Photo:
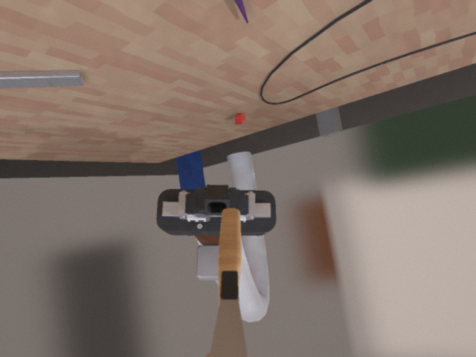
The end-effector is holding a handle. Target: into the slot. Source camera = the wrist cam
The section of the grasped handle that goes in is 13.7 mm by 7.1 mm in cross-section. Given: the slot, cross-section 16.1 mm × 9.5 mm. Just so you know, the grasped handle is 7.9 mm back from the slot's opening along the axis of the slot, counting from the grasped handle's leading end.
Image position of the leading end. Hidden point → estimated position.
[231, 210]

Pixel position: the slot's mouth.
[217, 207]

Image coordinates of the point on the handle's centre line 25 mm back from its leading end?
[230, 226]

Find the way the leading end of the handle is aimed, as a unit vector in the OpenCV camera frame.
[0.01, -0.33, 0.94]

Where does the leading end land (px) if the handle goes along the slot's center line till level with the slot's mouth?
[230, 206]

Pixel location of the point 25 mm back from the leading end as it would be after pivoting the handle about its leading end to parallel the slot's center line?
[232, 224]

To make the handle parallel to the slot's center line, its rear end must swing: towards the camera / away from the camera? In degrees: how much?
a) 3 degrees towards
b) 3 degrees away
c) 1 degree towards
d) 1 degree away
a

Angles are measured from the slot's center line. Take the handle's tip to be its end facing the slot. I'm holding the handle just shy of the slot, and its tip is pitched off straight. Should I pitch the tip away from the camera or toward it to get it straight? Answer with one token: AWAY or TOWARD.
AWAY

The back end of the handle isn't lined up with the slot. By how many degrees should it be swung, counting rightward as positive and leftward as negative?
+3°

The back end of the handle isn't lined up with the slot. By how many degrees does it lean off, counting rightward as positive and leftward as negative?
-3°

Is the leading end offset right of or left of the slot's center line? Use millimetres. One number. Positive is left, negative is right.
-10.7

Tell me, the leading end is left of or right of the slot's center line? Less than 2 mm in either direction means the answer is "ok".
right
